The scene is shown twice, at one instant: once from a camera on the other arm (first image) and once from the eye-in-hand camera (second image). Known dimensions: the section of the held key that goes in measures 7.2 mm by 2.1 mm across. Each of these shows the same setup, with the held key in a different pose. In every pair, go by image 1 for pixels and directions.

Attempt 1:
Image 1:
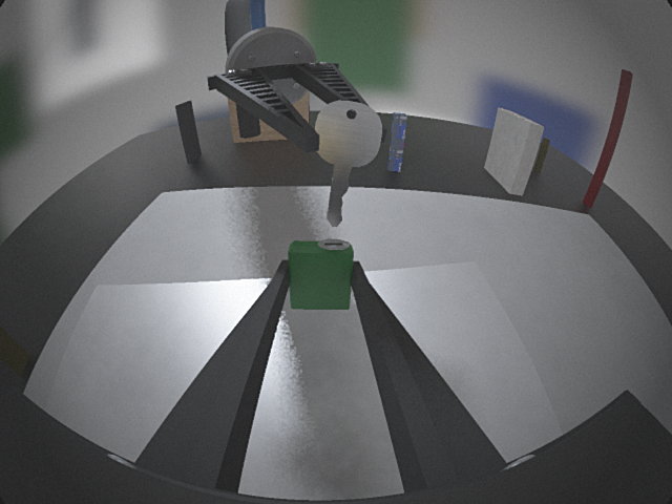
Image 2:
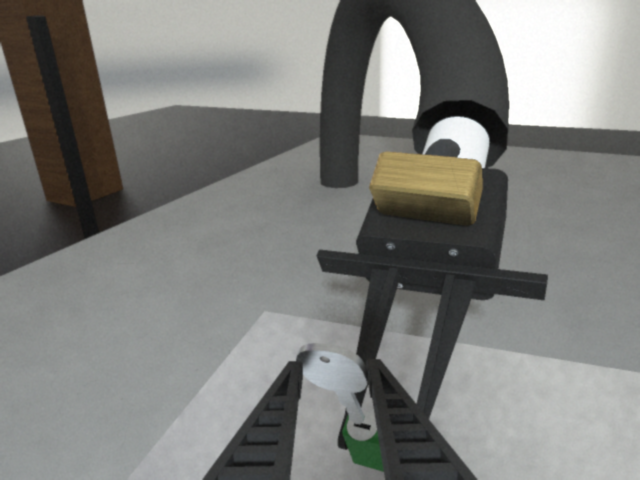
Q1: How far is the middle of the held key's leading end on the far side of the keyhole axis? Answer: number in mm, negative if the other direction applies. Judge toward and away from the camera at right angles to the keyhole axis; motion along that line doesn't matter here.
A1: +2
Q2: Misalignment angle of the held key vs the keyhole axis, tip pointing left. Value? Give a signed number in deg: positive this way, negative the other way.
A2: +6
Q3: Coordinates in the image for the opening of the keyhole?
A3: (333, 244)
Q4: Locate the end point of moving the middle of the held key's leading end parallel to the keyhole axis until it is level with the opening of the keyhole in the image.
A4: (333, 242)

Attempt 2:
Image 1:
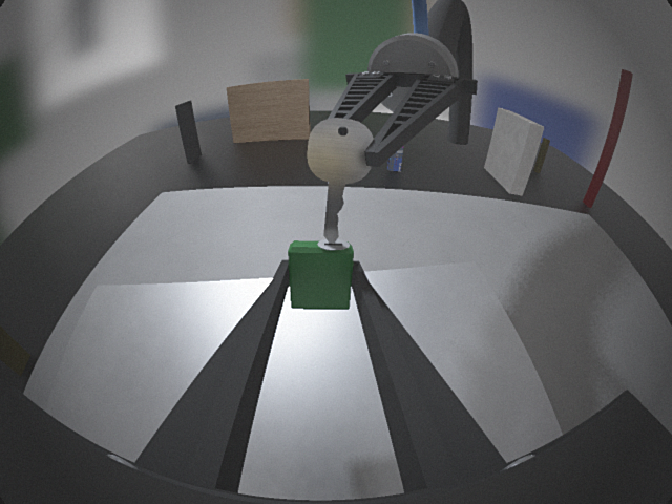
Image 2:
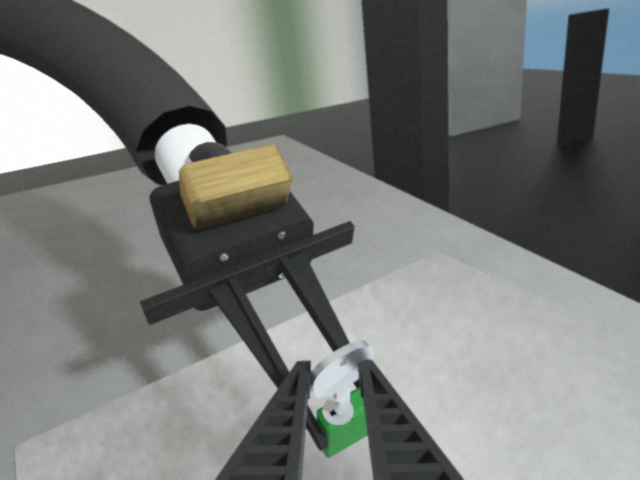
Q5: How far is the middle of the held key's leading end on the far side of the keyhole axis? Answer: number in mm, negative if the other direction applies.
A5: +1
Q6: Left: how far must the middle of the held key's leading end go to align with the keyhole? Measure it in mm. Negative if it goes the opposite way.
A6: -1
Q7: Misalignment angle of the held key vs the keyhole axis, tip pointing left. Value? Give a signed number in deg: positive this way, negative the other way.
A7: +3
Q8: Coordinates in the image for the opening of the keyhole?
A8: (333, 244)
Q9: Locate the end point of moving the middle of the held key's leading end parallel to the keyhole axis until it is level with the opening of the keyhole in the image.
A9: (331, 243)

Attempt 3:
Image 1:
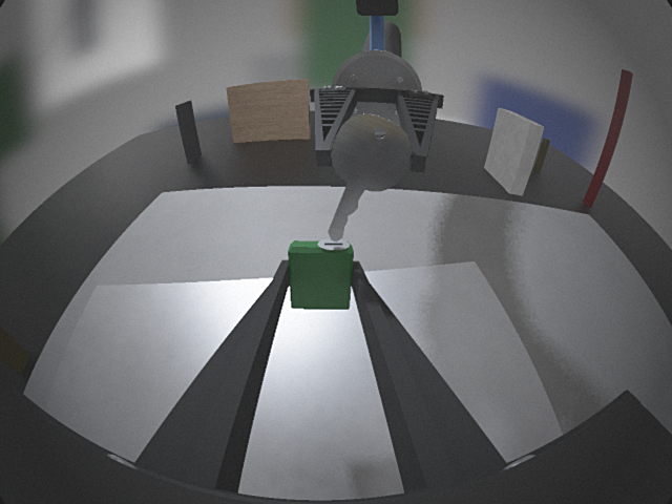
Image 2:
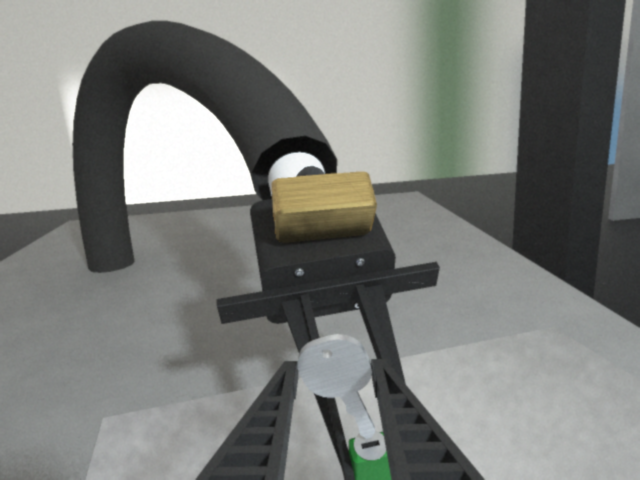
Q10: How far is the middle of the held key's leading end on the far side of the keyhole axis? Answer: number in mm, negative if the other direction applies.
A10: -2
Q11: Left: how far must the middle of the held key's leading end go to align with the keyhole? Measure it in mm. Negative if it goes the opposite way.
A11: 0
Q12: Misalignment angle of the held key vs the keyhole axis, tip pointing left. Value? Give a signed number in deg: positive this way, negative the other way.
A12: +18
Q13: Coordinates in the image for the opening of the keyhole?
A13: (333, 244)
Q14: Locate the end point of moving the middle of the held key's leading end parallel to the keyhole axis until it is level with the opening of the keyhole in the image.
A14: (333, 246)

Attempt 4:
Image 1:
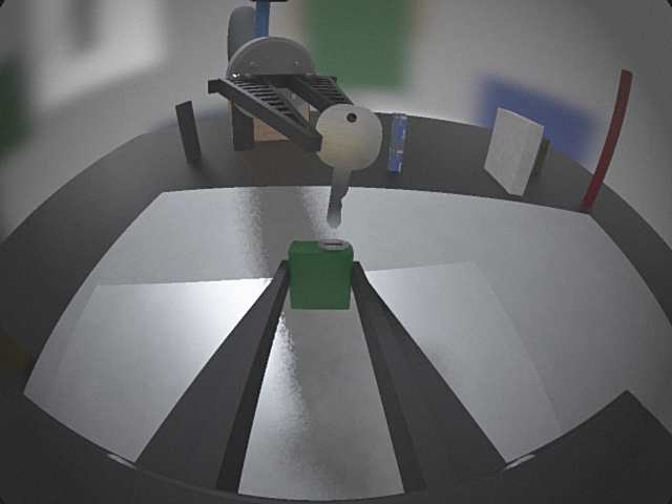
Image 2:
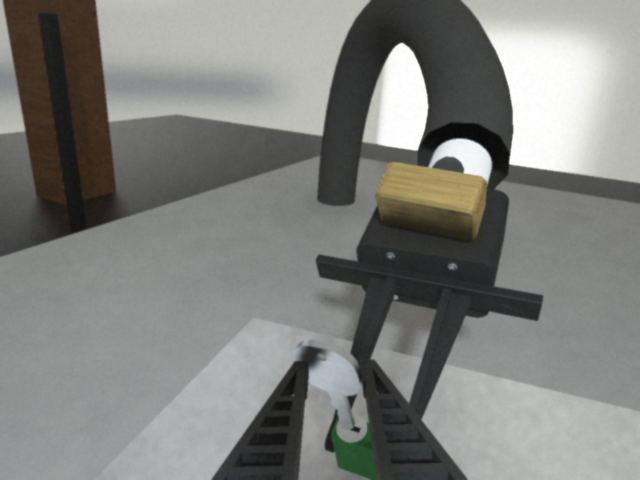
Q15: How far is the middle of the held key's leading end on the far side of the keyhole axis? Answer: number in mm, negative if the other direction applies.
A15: +3
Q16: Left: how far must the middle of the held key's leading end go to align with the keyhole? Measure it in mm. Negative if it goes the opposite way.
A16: 0
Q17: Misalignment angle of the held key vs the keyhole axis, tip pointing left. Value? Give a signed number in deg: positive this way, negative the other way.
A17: +7
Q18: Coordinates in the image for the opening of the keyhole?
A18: (333, 244)
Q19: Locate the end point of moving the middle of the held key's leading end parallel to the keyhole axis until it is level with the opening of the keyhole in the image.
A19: (333, 241)

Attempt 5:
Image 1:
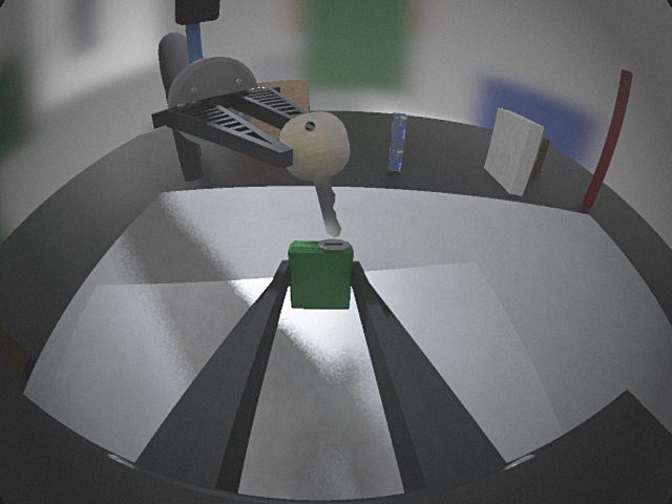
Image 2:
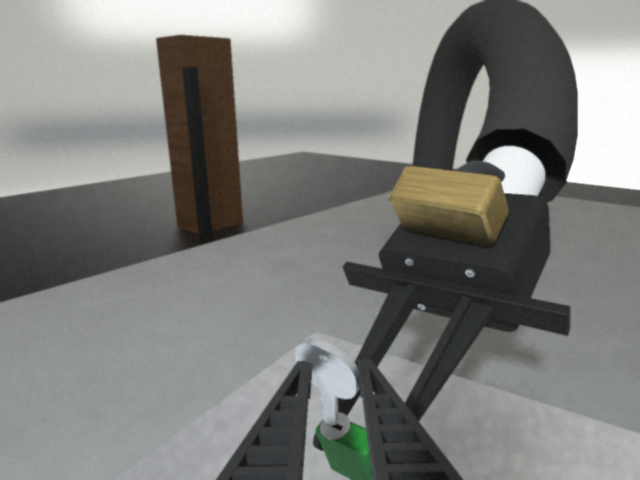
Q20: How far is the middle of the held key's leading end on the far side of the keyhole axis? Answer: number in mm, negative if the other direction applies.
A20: +1
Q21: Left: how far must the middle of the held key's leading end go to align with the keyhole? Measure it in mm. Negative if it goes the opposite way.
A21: +1
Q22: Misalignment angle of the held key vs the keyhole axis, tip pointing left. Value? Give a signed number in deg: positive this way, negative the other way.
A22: -15
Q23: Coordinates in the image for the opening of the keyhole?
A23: (333, 244)
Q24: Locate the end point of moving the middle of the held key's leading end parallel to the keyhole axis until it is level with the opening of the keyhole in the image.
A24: (336, 243)

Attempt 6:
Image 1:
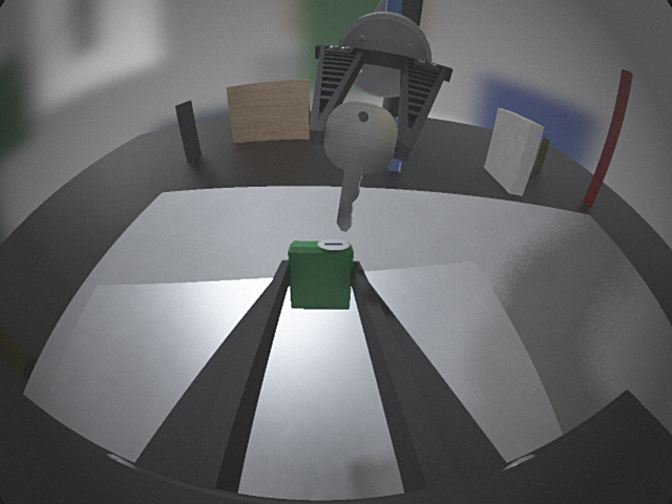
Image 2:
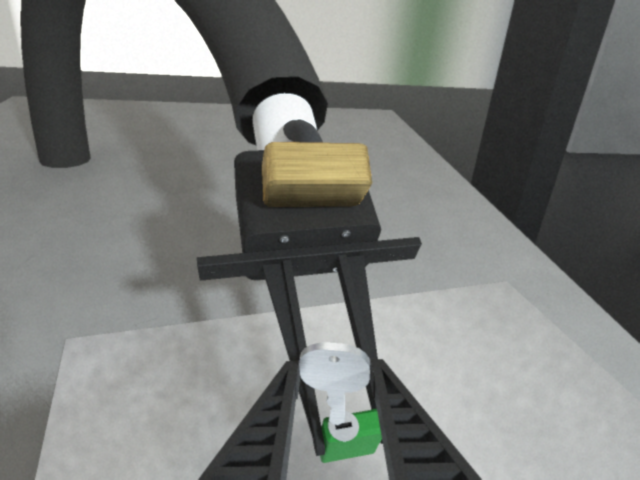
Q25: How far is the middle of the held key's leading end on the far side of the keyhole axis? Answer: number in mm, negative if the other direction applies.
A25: 0
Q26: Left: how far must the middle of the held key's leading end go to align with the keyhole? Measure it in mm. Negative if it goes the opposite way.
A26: +4
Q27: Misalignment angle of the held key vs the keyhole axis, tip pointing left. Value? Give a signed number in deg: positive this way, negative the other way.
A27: +6
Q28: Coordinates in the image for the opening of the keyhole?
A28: (333, 244)
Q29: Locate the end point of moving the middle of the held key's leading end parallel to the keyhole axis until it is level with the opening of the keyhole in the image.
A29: (343, 244)
